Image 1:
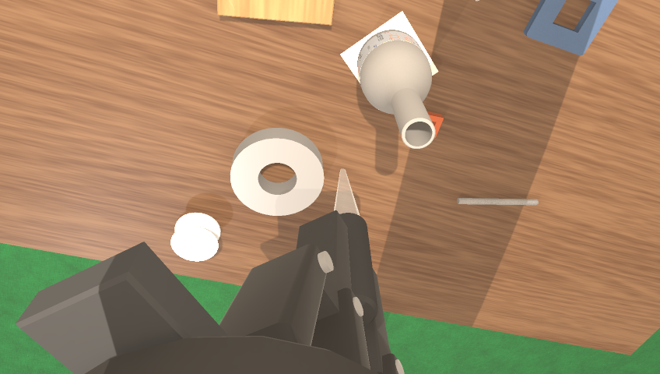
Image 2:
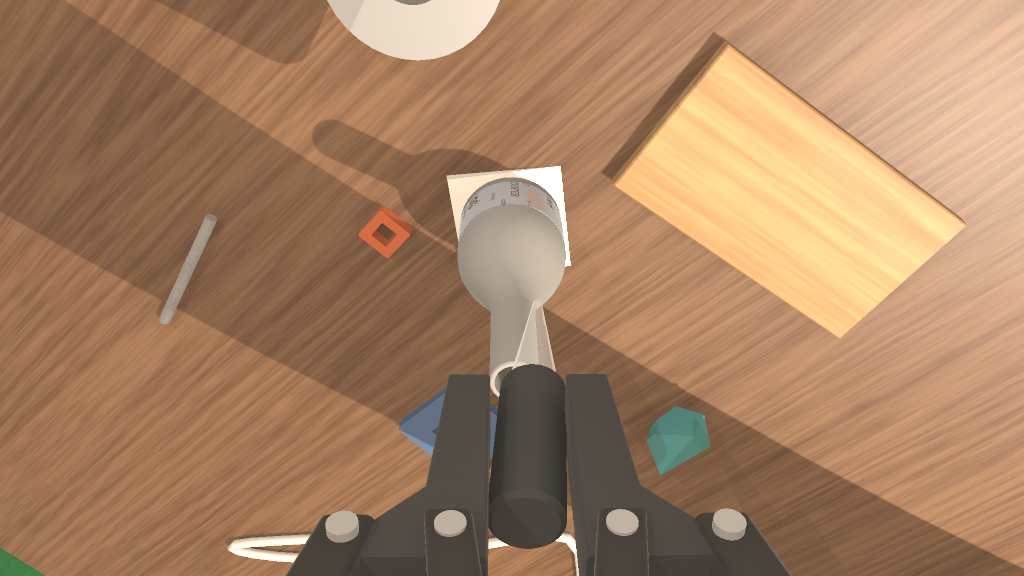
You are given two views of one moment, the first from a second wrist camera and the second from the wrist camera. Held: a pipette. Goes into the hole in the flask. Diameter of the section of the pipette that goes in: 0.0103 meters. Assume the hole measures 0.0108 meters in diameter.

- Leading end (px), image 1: [342, 170]
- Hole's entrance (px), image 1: [418, 134]
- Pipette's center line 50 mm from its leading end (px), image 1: [349, 260]
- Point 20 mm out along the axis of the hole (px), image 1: [427, 157]
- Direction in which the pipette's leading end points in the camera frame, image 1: [-0.02, -0.56, 0.83]
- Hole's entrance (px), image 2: [514, 382]
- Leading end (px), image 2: [537, 303]
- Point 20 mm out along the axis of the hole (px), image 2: [515, 431]
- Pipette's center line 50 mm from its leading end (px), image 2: [530, 440]
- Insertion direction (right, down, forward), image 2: [-0.01, -0.51, 0.86]
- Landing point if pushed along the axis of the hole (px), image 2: [535, 279]
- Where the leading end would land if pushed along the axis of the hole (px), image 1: [341, 157]

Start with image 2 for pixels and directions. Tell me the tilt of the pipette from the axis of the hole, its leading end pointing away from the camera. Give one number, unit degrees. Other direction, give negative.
2

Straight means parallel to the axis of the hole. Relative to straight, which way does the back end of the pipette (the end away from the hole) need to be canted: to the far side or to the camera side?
Far side

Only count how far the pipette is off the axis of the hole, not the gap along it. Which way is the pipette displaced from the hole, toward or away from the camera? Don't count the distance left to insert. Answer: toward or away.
toward

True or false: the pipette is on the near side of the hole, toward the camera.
True

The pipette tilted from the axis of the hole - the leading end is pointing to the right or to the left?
Right

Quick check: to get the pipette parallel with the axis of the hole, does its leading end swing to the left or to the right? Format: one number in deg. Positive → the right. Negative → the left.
-4
